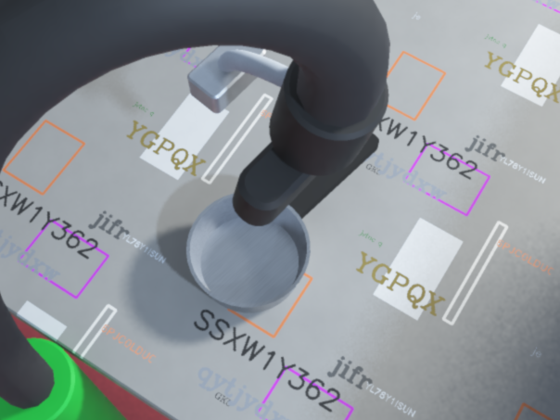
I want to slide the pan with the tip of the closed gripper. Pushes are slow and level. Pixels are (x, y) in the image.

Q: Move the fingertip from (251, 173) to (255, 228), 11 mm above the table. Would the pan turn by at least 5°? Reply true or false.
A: false
